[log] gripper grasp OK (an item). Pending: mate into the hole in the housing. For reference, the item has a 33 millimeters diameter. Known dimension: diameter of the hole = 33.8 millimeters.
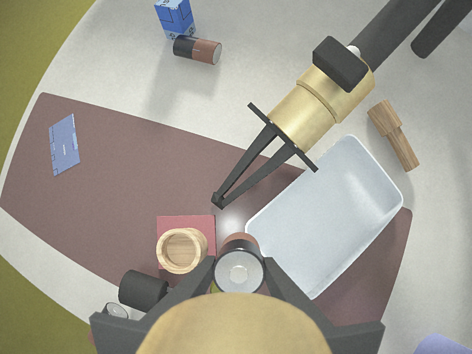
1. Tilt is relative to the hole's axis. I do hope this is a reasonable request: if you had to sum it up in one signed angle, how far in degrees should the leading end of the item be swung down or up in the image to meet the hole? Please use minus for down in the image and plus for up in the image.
-7.7°

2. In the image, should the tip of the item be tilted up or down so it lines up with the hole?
down

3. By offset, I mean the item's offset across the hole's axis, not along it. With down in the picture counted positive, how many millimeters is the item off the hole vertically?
-3.9 mm

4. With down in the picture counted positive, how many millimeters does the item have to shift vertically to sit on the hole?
3.9 mm

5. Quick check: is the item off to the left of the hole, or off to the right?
It's off to the right.
